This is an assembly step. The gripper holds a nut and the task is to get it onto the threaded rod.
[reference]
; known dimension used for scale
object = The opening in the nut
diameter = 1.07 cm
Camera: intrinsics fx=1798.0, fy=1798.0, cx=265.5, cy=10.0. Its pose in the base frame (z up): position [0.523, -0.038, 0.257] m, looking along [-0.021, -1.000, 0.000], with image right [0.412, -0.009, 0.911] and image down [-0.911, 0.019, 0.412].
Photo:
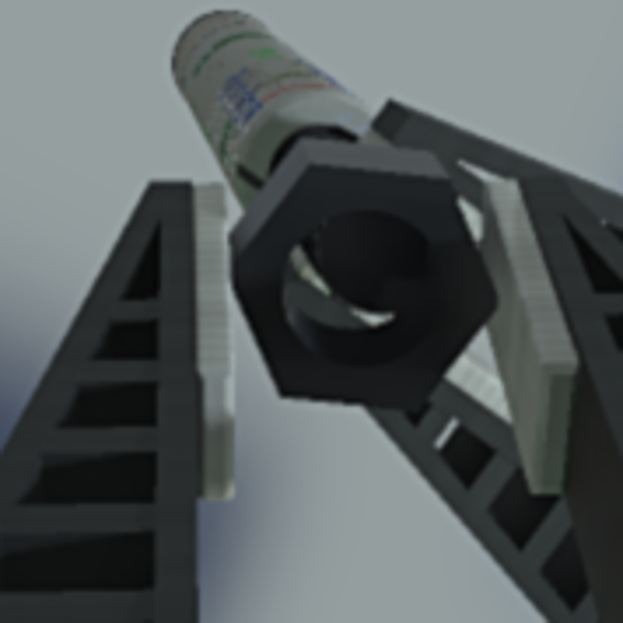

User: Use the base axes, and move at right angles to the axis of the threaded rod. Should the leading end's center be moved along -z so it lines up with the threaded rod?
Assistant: No

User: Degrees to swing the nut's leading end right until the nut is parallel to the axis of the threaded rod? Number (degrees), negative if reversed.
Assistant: -3

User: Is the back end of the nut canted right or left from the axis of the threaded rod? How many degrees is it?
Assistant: Left, 3°

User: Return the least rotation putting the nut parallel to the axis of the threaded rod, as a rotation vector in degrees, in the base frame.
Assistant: [2, 1, -5]

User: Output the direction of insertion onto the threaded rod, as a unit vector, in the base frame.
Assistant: [0.00, -0.99, -0.13]
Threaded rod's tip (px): (383, 250)
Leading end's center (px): (351, 254)
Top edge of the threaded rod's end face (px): (383, 184)
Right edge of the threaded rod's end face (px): (449, 249)
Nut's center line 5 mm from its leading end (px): (358, 274)
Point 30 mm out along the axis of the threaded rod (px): (476, 361)
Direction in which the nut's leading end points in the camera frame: [-0.05, -0.13, 0.99]
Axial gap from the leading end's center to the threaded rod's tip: 1.6 mm
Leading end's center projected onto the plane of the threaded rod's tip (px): (348, 250)
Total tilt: 5°
